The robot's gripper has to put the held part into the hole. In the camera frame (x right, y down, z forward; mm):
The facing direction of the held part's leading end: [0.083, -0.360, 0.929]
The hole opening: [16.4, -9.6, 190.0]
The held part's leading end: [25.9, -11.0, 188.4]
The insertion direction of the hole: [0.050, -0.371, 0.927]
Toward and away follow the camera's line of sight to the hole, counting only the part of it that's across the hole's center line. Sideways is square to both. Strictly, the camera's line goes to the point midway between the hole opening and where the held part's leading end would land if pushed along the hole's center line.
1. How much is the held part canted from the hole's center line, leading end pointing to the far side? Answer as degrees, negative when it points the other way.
1
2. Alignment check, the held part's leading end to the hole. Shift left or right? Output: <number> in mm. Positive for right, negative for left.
-9.7
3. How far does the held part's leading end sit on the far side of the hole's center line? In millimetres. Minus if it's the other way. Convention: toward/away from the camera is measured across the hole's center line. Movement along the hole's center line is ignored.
0.0
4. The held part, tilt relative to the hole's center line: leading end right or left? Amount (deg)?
right, 2°
